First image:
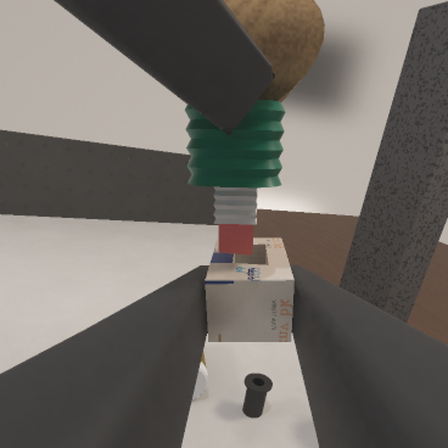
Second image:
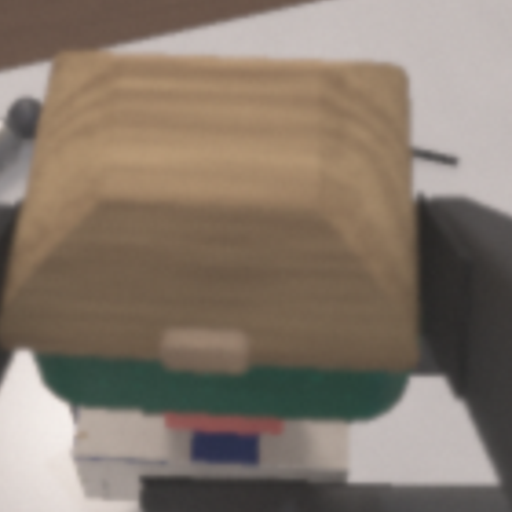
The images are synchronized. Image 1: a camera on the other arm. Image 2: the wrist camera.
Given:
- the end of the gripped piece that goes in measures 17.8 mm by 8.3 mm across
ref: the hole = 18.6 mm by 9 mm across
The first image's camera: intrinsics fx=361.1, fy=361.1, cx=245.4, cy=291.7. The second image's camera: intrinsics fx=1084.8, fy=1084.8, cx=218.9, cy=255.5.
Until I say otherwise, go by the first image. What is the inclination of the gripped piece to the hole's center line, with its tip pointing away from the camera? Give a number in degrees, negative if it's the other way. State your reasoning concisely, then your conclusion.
Tip at (236, 245)
50 mm back along its center line: (238, 9)
If it were straight, that would be at (232, 8)
The difference has a component of 1.0 px further from the camera
At about 1.53 px/mm, that's 1.0 / 1.53 = 0.7 mm
Its rear end leans asin(0.7 / 50) = 1° that way, so its tip points nearer to the camera
=> -1
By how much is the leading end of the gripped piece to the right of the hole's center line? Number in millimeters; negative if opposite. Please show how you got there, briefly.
Tip at (236, 245), hole at (250, 253)
Gap along the axis ≈ 3.3 mm
Pushed straight in, it lands at (237, 257)
Its miss has a component of 13.3 px to the left
Scale that way ≈ 3.74 px/mm
Offset = 13.3 / 3.74 = 3.6 mm
=> -3.6
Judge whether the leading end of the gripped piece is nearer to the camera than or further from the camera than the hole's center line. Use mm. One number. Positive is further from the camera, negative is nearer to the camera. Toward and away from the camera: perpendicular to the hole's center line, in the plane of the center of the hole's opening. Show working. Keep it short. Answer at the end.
The first image: tip at (236, 245), hole at (250, 253)
The second image: tip at (226, 402), hole at (203, 386)
Let g be the gap along the axis, d the offset away from the first image's camera, and s the offset to the right in the first image
s ≈ -3.6 mm
In the first image it looks 2.2 mm out along the axis: 0.95 g + 0.31 d + 0.01 s = 2.2
In the second image it looks 2.7 mm across the axis (right is positive): -1.0 d + 0.1 s = 2.7
Solving: g = 3.4 mm, d = -3.1 mm
=> -3.1
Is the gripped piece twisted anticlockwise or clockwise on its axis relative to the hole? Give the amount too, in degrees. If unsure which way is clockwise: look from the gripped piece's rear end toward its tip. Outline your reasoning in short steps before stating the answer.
Across its tip, its midline runs from (221, 244) to (251, 245)
Matched to the hole, that would run from (221, 245) to (251, 245)
So it's rolled about 1° clockwise
=> Clockwise, 1°
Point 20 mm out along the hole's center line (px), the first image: (250, 176)
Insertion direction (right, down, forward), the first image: [0.01, 0.91, 0.41]
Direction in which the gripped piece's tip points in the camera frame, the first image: [-0.02, 0.92, 0.39]
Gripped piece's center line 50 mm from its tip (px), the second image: (216, 150)
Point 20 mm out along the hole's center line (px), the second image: (199, 312)
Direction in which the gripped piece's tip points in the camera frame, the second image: [0.02, 0.54, 0.84]
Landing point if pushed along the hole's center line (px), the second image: (226, 413)
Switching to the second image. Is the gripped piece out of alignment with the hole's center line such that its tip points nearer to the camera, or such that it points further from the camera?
Nearer
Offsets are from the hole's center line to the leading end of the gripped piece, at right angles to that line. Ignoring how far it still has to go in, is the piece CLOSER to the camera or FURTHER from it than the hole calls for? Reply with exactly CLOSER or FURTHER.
CLOSER
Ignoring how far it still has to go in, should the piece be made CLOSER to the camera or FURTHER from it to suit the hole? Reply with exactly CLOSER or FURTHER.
FURTHER
